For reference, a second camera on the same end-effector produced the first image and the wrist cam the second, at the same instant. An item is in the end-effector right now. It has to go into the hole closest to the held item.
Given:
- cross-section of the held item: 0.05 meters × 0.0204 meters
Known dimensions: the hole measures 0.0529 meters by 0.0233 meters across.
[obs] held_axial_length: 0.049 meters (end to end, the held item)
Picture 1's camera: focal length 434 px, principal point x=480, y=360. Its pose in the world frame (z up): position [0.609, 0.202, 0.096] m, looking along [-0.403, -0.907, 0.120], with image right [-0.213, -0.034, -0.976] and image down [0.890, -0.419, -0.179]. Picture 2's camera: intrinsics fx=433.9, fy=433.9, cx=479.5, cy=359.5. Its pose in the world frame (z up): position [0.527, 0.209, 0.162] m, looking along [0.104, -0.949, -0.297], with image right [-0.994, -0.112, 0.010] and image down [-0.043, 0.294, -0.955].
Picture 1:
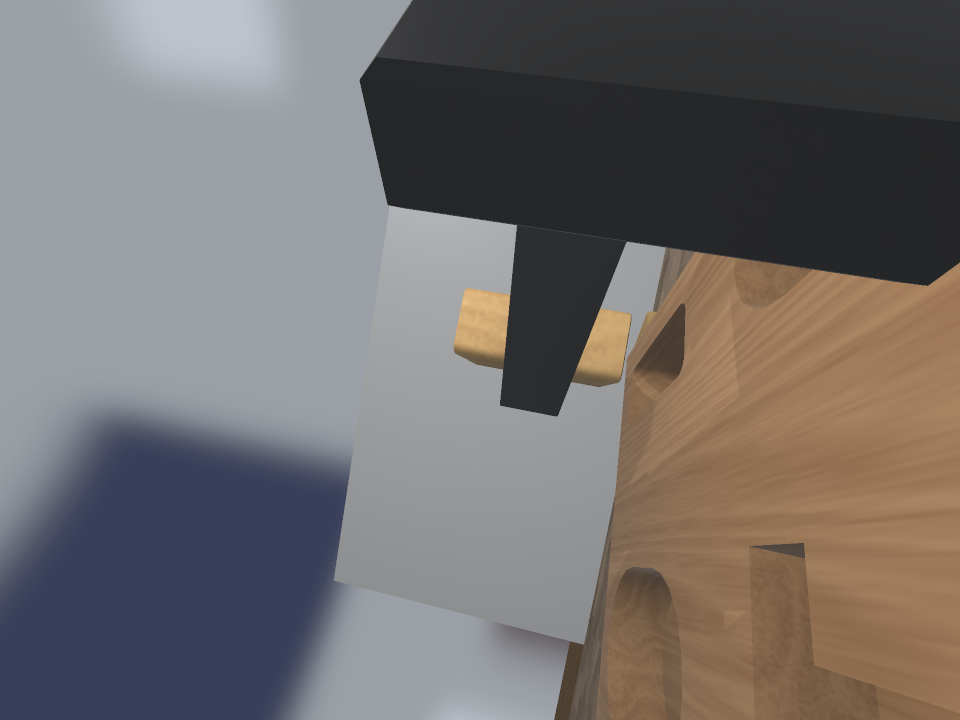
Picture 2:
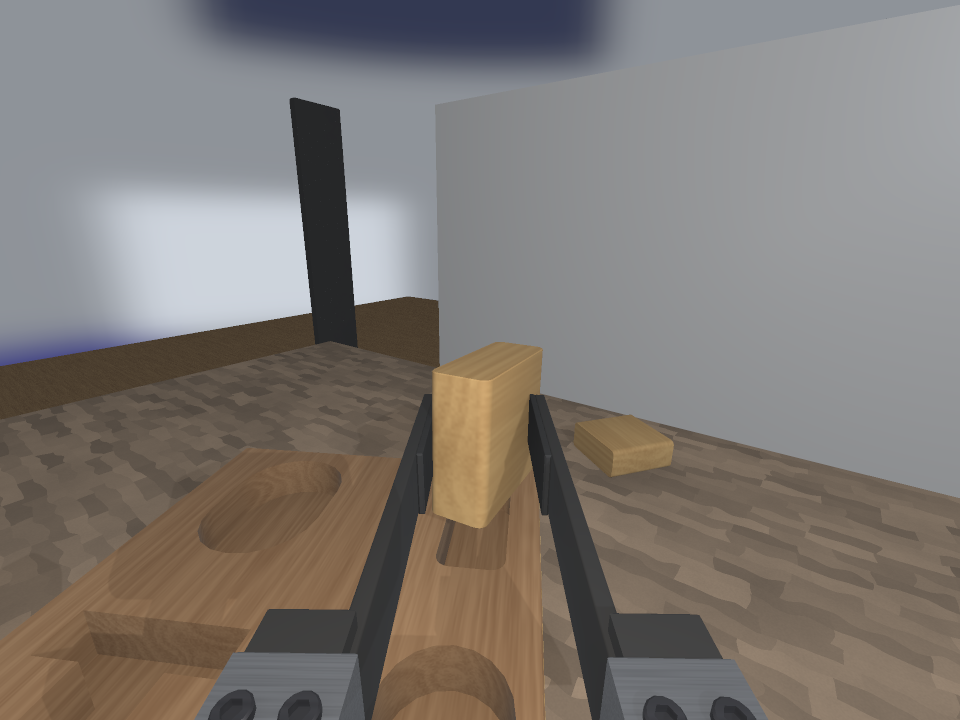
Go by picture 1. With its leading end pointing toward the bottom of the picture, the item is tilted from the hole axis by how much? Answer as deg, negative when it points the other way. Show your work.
Leading end at x=613, y=355
30 mm back along its center line: x=525, y=340
If it were straight, that would be at x=525, y=340
The difference has a component of 0.4 px toward the bottom of the picture
At about 2.89 px/mm, that's 0.4 / 2.89 = 0.1 mm
Its back end leans asin(0.1 / 30) = 0° that way
Answer: 0

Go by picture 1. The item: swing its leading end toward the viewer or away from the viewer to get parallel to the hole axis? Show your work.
If it were straight, the item would be seen about 80° from end-on
It's seen about 82° from end-on
Its back end leans 82 - 80 = 2° away from the viewer, so its leading end points toward the viewer
Answer: away

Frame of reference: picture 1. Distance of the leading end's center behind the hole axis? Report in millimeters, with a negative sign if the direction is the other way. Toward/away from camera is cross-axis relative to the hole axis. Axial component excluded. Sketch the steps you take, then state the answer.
Picture 1: leading end at x=613, y=355, hole at x=653, y=370
Picture 2: leading end at x=488, y=485, hole at x=478, y=515
Let g be the gap along the axis, d the offset away from picture 1's camera, and s the offset downward in picture 1
s ≈ -2.6 mm
In picture 1 it looks 13.2 mm out along the axis: 0.97 g + 0.25 d = 13.2
In picture 2 it looks 3.7 mm across the axis (right is positive): 0.55 d - 0.84 s = 3.7
Solving: g = 12.9 mm, d = 2.8 mm
Answer: +2.8

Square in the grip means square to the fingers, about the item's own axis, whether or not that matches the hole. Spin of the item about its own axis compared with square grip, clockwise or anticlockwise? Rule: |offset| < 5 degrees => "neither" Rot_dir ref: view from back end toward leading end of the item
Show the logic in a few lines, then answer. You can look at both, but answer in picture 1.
Across its leading end, its midline runs from x=608, y=385 to x=618, y=326
Square in the fingers, that would run from x=610, y=381 to x=615, y=331
So it's rolled about 26° clockwise
Answer: clockwise

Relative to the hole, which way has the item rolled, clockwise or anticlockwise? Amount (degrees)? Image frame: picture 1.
clockwise, 20 degrees

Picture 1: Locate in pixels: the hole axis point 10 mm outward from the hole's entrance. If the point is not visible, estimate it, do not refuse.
x=622, y=365

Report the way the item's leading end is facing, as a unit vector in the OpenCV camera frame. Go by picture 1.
[0.97, 0.18, -0.16]

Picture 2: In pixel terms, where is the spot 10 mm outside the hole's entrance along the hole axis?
x=478, y=493

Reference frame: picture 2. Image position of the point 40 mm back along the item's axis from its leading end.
x=492, y=383

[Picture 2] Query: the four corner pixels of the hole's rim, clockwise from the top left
x=458, y=475, x=511, y=479, x=504, y=571, x=433, y=564

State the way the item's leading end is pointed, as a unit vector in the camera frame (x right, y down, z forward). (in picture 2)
[-0.03, 0.96, 0.26]

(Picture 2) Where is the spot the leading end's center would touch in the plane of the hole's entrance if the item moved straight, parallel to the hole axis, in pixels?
x=487, y=514

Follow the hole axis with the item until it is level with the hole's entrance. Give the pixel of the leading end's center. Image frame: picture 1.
x=652, y=362
